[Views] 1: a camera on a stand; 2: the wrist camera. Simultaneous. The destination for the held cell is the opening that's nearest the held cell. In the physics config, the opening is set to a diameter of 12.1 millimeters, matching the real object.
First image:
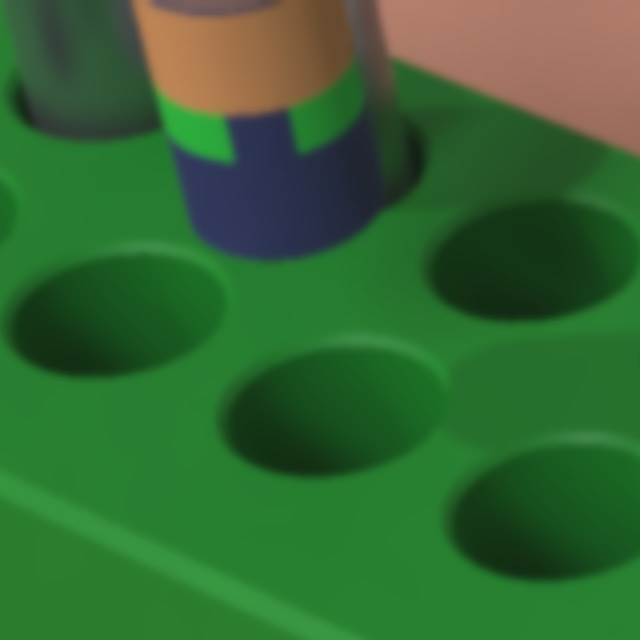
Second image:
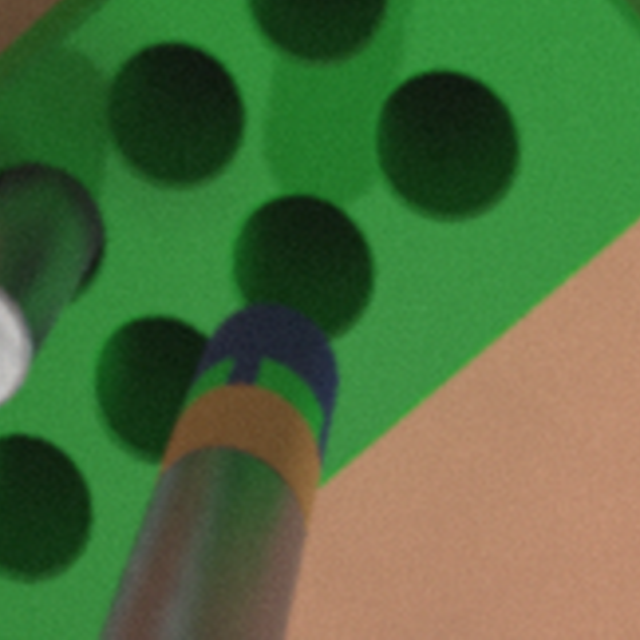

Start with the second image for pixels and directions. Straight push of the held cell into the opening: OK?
Yes. It's lined up and straight, so push it straight in.
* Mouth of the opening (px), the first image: (334, 404)
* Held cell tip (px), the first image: (289, 209)
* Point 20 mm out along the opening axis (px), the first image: (262, 99)
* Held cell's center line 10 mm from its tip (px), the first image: (251, 49)
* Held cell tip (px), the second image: (271, 370)
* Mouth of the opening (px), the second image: (300, 268)
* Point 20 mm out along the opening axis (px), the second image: (252, 434)
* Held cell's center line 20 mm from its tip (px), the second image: (208, 587)
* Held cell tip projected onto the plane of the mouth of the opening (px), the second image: (301, 268)
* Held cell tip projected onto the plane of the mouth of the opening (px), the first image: (335, 405)
